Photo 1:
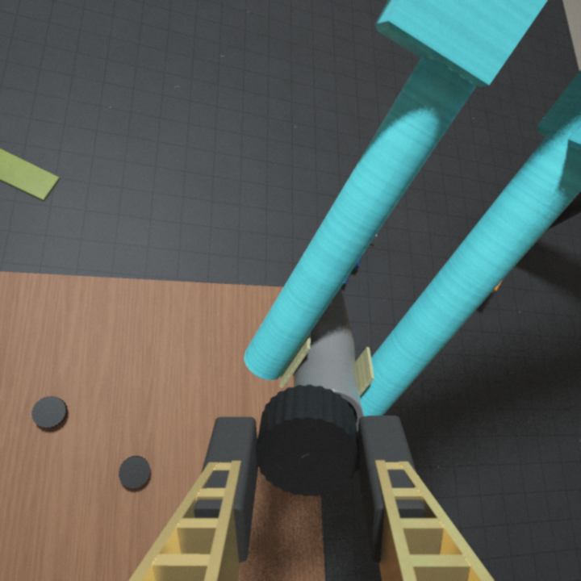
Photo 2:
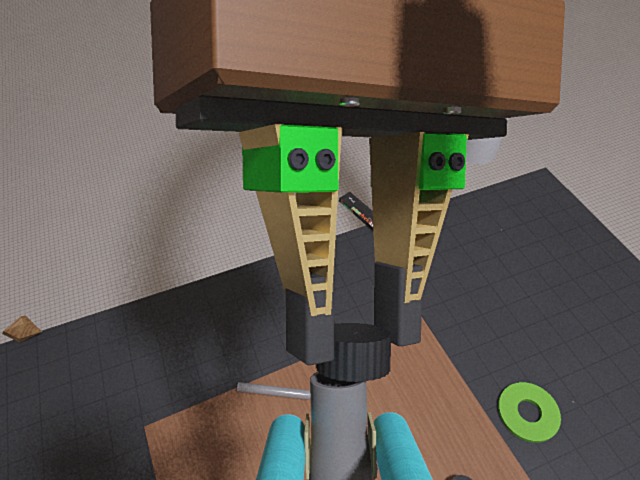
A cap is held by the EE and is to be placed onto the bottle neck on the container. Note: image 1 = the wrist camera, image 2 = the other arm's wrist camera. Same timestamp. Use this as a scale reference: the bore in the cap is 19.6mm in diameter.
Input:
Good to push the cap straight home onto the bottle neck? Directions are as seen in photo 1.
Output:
Not yet. Swing the cap's back end 3° to the right, pivoting on its leading end. Shift the cap 0.5 cm to the right and 0.1 cm further from the camera. Then slide it straight on.
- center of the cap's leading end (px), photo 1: [308, 423]
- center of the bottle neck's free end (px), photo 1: [328, 418]
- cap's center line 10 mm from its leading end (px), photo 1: [307, 452]
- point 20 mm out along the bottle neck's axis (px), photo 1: [334, 480]
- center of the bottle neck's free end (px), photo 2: [338, 377]
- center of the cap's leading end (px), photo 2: [352, 368]
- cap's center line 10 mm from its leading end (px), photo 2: [353, 337]
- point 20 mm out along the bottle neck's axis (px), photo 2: [336, 316]
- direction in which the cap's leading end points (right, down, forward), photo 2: [-0.01, 1.00, 0.09]
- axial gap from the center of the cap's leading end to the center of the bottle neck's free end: 0.2 cm
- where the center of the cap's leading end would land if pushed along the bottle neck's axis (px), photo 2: [352, 374]
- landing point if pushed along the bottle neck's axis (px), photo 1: [307, 417]
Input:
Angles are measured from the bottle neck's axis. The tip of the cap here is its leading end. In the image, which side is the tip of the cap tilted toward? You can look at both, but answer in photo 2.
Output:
Left
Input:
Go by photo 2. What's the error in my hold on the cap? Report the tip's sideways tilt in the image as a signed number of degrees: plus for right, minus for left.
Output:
-2°
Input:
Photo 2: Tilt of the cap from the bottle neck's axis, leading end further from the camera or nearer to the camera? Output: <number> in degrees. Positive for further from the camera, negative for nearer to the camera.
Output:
-1
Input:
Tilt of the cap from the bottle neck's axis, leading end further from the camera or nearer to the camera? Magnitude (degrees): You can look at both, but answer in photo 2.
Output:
nearer, 1°
